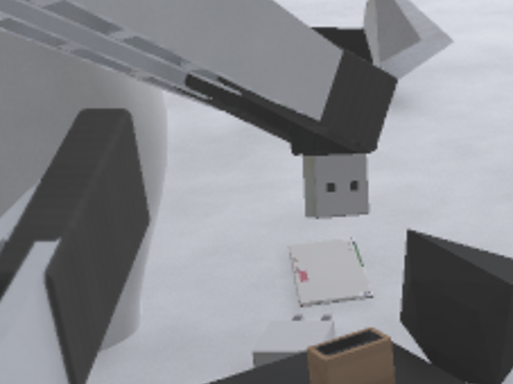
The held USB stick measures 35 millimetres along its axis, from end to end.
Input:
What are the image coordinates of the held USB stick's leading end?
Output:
(337, 216)
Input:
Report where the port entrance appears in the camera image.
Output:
(349, 343)
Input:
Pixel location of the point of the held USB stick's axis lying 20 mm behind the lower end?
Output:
(332, 111)
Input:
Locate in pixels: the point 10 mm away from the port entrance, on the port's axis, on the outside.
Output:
(344, 296)
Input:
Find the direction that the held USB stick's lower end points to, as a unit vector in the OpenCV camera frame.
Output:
[0.04, 0.99, 0.10]
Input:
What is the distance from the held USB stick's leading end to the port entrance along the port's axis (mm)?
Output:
26
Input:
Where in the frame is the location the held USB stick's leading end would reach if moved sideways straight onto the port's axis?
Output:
(336, 218)
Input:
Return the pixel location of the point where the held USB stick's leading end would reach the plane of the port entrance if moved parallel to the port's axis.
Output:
(350, 340)
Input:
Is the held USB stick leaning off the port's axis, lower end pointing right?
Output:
No
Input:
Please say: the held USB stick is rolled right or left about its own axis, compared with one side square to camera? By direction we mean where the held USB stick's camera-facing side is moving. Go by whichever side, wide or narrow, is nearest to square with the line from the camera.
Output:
Right
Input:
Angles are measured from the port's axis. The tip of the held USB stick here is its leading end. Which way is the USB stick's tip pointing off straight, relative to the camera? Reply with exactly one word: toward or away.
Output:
toward
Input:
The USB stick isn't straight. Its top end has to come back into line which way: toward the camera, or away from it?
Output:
toward
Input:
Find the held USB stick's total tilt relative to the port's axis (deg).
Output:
15
